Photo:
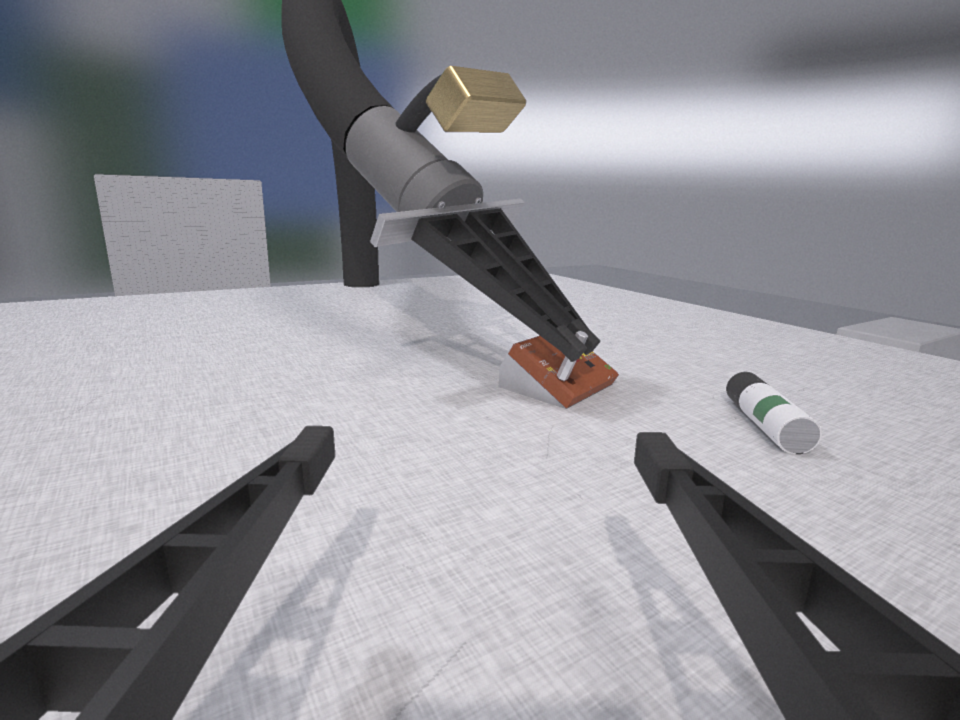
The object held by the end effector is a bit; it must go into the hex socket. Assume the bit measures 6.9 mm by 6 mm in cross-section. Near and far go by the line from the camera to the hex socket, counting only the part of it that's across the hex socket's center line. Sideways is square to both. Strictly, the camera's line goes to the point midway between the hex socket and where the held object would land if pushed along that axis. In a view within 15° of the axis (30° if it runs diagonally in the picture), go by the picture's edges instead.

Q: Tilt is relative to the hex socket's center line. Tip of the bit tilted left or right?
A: Right
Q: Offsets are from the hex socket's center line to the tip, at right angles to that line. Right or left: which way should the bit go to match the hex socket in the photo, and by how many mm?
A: Right, 5.4 mm
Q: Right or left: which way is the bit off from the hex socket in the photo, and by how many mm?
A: Left, 5.4 mm
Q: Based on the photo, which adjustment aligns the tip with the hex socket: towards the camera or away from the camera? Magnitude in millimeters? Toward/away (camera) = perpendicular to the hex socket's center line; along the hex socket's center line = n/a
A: 5.1 mm away
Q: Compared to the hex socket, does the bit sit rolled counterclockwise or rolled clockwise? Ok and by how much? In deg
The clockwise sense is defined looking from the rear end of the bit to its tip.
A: Unclear from this view: somewhere between 35° clockwise and 6° counterclockwise. A closer look or another angle would help.
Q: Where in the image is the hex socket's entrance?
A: [570, 380]
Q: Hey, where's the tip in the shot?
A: [561, 377]
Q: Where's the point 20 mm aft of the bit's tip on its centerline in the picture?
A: [574, 350]
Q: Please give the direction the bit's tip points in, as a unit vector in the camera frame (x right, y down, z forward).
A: [-0.29, 0.82, 0.50]
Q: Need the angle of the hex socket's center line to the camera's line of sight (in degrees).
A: 60
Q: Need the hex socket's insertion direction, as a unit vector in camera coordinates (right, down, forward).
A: [-0.37, 0.74, 0.56]
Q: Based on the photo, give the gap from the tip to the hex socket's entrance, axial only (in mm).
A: 1.4
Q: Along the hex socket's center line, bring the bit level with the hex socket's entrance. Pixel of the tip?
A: [560, 379]
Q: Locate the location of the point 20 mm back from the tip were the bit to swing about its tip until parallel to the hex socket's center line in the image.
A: [578, 353]
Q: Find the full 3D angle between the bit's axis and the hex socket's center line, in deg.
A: 7
